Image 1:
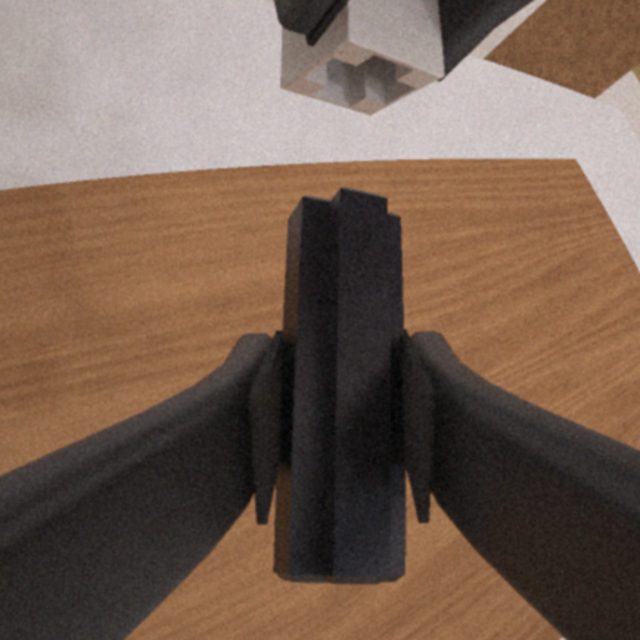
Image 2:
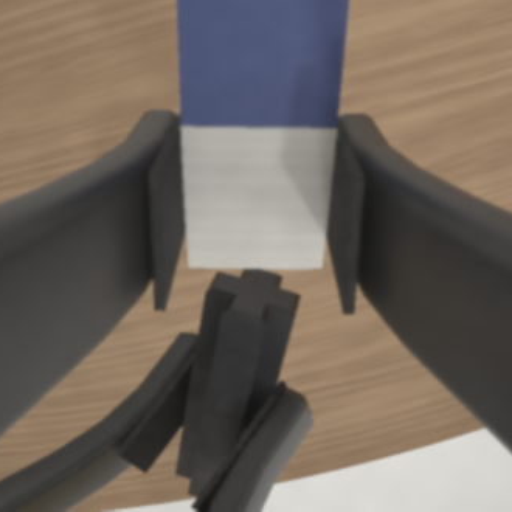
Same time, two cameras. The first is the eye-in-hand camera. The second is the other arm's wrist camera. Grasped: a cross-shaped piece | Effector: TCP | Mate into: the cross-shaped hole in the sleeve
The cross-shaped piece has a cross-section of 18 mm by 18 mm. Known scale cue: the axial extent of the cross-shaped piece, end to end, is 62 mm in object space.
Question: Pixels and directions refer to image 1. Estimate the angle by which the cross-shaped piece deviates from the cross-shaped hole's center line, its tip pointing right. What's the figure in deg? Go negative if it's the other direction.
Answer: 1
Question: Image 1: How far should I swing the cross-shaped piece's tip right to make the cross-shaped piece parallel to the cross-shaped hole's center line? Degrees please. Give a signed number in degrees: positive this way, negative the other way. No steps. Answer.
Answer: -1
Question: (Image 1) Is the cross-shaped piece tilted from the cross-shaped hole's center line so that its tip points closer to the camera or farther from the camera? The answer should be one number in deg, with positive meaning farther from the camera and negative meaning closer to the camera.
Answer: 13
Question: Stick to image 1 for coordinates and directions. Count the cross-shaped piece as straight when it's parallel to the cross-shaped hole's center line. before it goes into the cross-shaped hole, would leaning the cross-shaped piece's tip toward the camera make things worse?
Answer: no
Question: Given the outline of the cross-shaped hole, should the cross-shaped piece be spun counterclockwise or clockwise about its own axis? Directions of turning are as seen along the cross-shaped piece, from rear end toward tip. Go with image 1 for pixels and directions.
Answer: clockwise
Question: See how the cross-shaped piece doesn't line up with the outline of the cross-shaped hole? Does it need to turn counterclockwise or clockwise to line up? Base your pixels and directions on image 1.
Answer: clockwise
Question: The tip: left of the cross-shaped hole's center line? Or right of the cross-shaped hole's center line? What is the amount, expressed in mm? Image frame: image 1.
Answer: 3.4 mm left
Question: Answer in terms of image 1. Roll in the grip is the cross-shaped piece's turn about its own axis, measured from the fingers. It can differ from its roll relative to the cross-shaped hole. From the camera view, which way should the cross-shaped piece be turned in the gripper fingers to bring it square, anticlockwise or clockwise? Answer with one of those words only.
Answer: anticlockwise
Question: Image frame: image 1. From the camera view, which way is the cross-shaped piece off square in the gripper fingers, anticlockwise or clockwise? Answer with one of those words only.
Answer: clockwise
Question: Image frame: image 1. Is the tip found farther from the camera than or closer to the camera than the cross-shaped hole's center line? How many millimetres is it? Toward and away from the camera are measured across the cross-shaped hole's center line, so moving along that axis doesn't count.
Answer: 5.4 mm farther
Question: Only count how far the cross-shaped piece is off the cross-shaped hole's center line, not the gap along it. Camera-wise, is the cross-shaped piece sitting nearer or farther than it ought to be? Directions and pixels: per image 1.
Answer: farther
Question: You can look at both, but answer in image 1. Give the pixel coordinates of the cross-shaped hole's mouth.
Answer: (361, 82)
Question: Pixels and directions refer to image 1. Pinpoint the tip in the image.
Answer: (344, 211)
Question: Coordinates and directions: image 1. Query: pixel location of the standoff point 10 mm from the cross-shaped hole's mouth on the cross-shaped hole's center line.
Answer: (362, 133)
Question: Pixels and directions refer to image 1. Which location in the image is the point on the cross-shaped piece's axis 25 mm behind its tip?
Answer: (342, 347)
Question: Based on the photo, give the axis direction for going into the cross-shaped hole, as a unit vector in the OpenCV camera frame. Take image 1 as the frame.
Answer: [-0.01, -0.99, 0.13]
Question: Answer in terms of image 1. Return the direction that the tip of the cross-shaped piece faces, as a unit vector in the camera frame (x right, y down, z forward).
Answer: [0.02, -0.94, 0.35]
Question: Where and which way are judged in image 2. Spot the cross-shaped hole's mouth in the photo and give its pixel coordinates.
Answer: (254, 226)
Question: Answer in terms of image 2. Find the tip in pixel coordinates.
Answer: (255, 290)
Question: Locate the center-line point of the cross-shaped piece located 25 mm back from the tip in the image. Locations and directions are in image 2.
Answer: (235, 378)
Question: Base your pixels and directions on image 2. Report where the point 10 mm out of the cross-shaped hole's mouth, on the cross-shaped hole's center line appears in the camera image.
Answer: (253, 268)
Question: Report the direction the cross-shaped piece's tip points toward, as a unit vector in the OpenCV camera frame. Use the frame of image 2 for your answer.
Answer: [0.18, -0.93, -0.34]
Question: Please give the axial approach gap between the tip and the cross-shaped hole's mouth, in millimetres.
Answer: 22.7
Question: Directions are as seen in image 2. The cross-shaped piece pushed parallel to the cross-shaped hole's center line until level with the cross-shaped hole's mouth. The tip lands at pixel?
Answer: (257, 202)
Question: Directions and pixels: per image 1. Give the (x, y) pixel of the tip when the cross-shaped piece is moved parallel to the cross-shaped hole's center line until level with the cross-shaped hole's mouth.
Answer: (342, 96)
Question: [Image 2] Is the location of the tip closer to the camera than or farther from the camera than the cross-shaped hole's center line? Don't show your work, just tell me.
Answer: farther
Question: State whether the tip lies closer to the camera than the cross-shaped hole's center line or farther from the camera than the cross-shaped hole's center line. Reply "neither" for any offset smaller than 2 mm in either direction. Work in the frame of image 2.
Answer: farther
